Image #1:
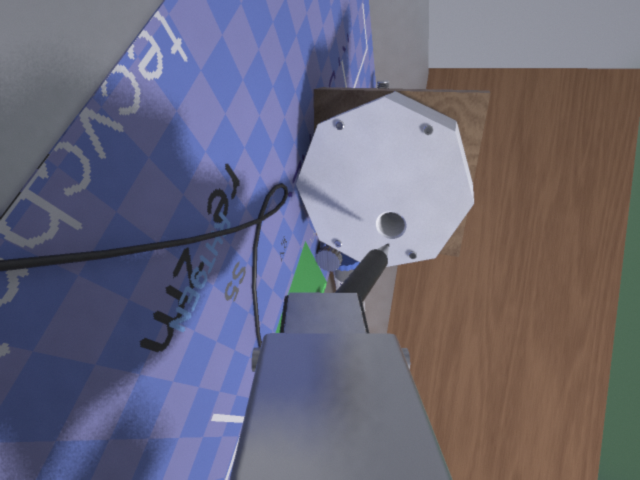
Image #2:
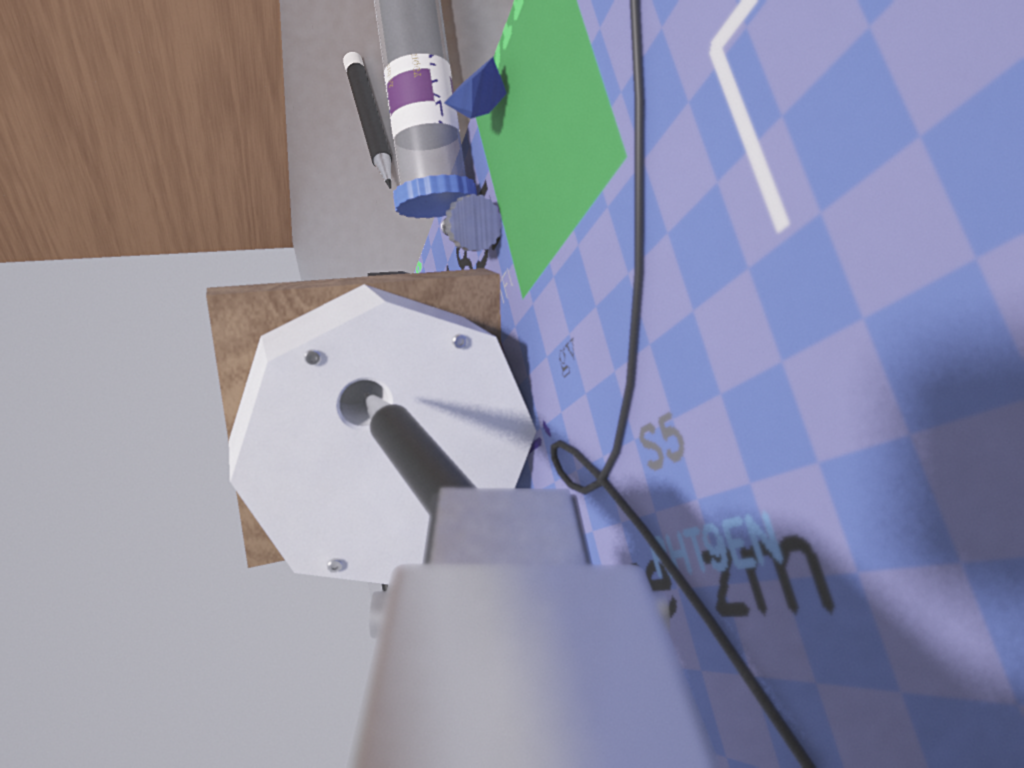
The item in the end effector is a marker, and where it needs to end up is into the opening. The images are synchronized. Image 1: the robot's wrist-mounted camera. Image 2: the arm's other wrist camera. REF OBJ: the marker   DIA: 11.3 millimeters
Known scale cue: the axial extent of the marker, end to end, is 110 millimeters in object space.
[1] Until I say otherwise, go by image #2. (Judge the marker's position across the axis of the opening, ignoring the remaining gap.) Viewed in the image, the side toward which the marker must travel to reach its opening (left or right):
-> Right
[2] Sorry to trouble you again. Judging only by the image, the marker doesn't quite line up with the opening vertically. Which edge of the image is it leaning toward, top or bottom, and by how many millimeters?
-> Top, 6.6 mm
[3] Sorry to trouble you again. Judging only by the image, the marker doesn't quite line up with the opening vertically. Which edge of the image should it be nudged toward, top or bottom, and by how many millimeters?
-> Bottom, 6.6 mm
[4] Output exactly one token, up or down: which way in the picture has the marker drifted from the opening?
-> up
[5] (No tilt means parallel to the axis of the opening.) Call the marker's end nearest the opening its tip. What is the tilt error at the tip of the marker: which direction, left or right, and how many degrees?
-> Left, 6°
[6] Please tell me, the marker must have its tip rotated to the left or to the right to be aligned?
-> To the right.
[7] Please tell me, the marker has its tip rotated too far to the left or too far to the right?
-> Too far to the left.
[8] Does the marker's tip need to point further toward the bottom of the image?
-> Yes
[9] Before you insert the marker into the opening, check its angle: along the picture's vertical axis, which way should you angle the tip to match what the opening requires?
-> Down
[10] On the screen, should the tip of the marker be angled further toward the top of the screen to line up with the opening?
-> No
